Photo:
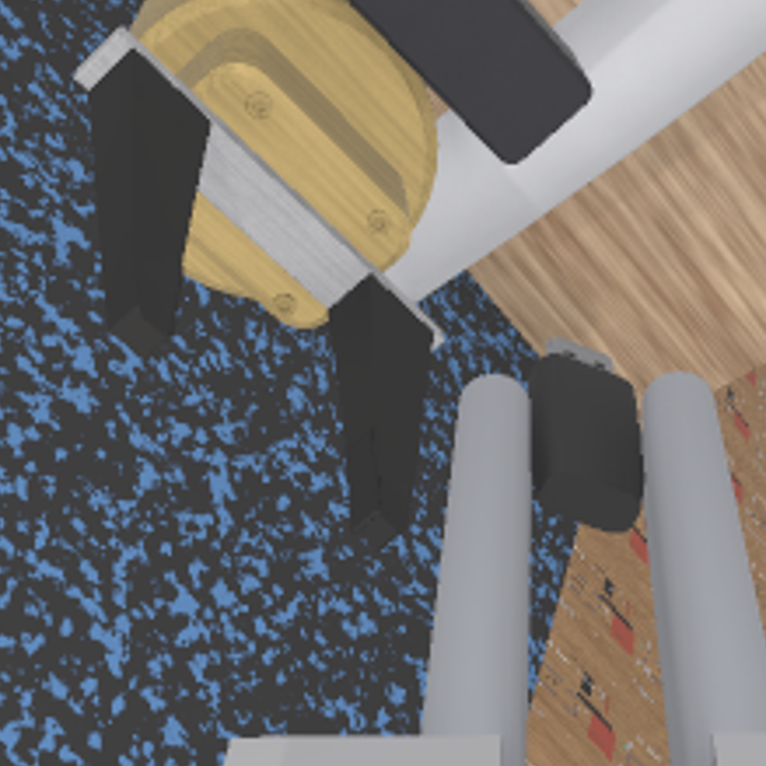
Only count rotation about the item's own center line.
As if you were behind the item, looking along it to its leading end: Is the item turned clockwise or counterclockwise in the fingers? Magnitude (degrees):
25 degrees clockwise

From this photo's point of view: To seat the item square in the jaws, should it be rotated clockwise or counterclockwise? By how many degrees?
25 degrees counterclockwise

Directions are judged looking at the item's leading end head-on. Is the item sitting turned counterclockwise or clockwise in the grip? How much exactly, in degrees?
25 degrees counterclockwise
